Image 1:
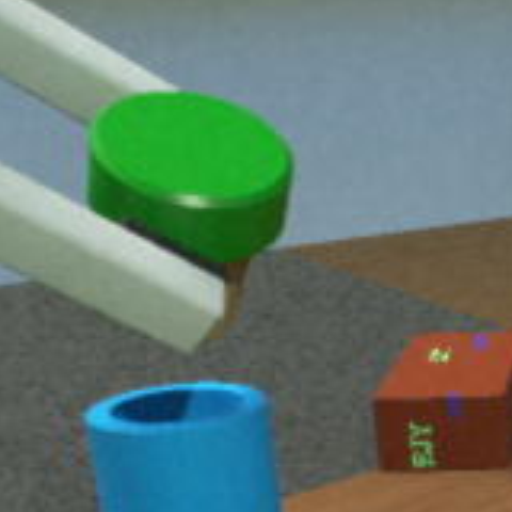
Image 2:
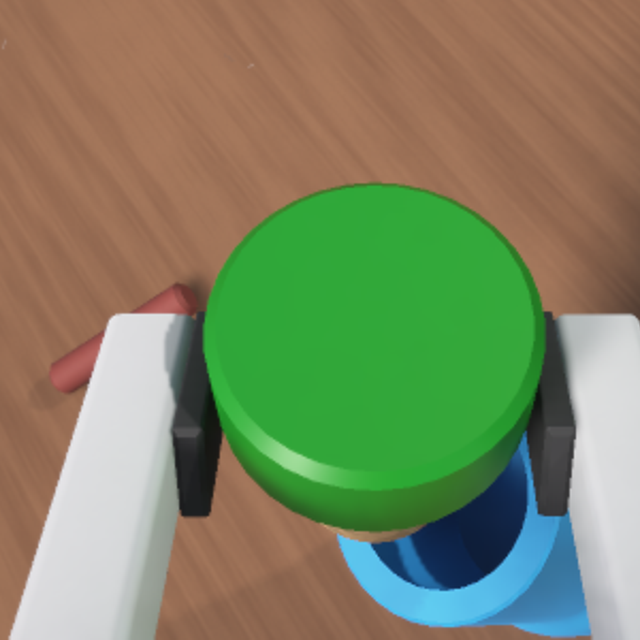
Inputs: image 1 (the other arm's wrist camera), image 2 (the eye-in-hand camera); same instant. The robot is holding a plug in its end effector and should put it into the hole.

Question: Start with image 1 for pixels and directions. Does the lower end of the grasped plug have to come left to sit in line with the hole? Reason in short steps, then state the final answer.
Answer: Tip at (176, 311), hole at (176, 405)
Gap along the axis ≈ 14.0 mm
Pushed straight in, it lands at (190, 402)
Its miss has a component of 14.2 px right
Scale that way ≈ 6.93 px/mm
Offset = 14.2 / 6.93 = 2.0 mm
Answer: Yes

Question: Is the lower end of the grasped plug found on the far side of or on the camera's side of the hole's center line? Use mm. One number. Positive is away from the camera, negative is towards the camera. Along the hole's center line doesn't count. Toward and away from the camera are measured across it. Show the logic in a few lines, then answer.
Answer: Image 1: tip at (176, 311), hole at (176, 405)
Image 2: tip at (374, 461), hole at (441, 492)
Let g be the gap along the axis, d the offset away from image 1's camera, and s the offset to the right in image 1
s ≈ 2.0 mm
In image 1 it looks 13.7 mm out along the axis: 0.97 g + 0.25 d = 13.7
In image 2 it looks 6.8 mm out along the axis: 0.4 g + 0.85 d + 0.35 s = 6.8
Solving: g = 14.0 mm, d = 0.6 mm
Answer: +0.6

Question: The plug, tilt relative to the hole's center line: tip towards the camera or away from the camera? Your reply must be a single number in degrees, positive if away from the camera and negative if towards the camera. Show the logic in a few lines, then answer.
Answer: If it were straight, the plug would be seen about 78° from end-on
It's seen about 51° from end-on
Its tail end leans 78 - 51 = 27° towards the camera, so its tip points away from the camera
Answer: +27

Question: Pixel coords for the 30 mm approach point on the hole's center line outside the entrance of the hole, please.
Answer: (145, 203)

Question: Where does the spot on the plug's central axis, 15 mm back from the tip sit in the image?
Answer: (185, 228)

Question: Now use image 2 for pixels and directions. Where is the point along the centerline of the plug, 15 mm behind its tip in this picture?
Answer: (374, 395)

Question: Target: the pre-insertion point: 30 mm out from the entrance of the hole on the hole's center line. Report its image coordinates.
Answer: (303, 464)

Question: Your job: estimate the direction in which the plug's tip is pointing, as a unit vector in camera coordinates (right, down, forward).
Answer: [-0.02, 0.60, 0.80]

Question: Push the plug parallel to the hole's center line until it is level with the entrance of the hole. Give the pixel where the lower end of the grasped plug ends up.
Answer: (431, 474)
